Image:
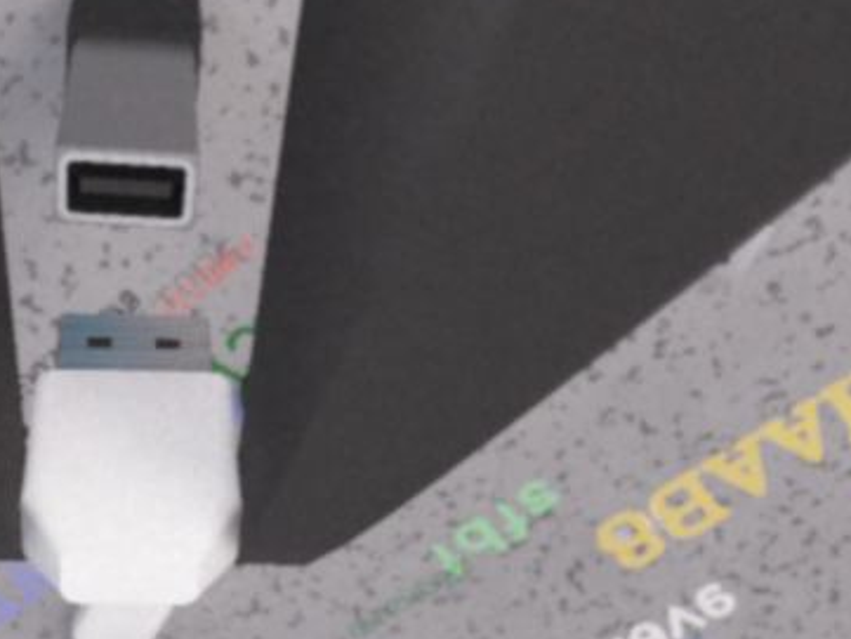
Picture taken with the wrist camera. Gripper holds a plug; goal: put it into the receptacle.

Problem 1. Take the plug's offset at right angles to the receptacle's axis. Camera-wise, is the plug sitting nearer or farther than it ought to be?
nearer
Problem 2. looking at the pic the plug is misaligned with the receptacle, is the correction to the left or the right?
to the left
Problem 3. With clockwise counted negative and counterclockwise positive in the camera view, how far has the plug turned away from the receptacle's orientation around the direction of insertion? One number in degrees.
+2°
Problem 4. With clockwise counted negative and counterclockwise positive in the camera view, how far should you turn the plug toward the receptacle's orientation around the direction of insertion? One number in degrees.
-2°
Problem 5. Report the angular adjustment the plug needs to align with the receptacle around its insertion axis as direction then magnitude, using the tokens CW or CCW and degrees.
CW 2
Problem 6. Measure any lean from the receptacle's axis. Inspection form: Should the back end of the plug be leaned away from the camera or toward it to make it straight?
The back end should be leaned 2° toward the camera.
